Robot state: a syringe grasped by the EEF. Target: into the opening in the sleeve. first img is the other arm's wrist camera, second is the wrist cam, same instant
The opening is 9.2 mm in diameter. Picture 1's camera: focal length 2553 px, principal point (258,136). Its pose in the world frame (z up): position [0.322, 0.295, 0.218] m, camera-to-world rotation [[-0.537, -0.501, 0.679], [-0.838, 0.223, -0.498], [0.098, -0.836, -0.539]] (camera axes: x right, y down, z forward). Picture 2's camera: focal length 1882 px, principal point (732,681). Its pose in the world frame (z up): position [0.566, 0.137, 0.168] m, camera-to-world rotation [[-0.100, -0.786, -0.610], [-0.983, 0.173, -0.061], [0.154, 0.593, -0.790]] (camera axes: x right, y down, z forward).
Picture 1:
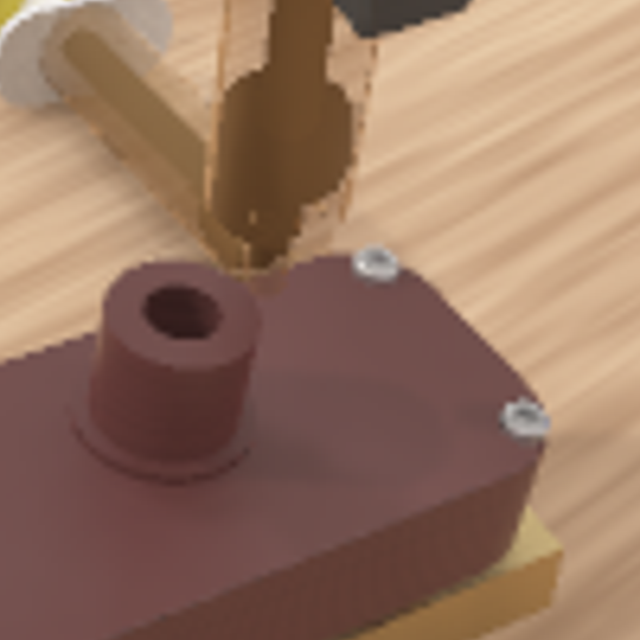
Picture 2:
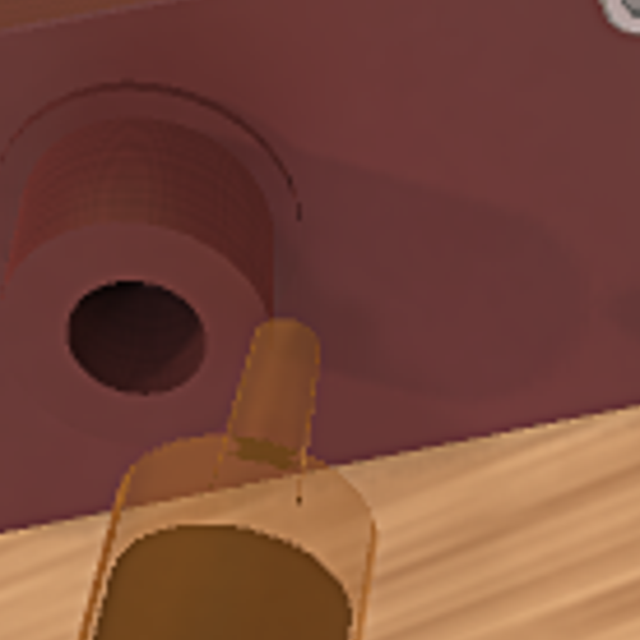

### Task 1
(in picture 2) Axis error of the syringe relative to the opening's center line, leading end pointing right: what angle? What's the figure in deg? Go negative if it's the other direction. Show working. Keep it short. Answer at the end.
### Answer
Leading end at (287,343)
20 mm back along its center line: (240,563)
If it were straight, that would be at (287,523)
The difference has a component of 42.8 px left
At about 16.89 px/mm, that's 42.8 / 16.89 = 2.5 mm
Its rear end leans asin(2.5 / 20) = 7° that way, so its leading end points right
Final answer: 7

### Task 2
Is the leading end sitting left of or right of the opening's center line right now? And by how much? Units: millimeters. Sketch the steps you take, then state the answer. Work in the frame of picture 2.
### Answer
Leading end at (287,343), opening at (137,339)
Gap along the axis ≈ 2.0 mm
Pushed straight in, it lands at (287,327)
Its miss has a component of 149.5 px right
Scale that way ≈ 15.2 px/mm
Offset = 149.5 / 15.2 = 9.8 mm
Final answer: Right, 9.8 mm

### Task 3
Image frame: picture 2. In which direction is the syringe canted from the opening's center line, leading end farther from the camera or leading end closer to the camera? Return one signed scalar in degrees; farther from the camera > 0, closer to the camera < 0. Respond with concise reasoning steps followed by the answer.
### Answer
If it were straight, the syringe would be seen about 33° from end-on
It's seen about 44° from end-on
Its rear end leans 44 - 33 = 11° farther from the camera, so its leading end points closer to the camera
Final answer: -11

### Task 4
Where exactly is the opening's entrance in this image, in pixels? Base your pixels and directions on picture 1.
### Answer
(182,312)

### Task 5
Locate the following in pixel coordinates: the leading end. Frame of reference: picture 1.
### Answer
(265,282)

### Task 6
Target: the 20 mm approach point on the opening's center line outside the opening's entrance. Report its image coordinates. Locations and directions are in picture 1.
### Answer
(209,175)

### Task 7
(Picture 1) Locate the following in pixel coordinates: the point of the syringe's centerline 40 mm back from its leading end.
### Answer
(297,49)

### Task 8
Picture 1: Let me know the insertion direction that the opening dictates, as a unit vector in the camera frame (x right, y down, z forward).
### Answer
[-0.16, 0.78, 0.61]

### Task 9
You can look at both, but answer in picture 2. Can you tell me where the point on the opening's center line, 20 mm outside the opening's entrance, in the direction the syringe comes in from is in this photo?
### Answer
(118,518)

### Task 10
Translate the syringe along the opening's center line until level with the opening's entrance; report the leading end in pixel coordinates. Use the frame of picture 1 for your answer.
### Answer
(262,295)
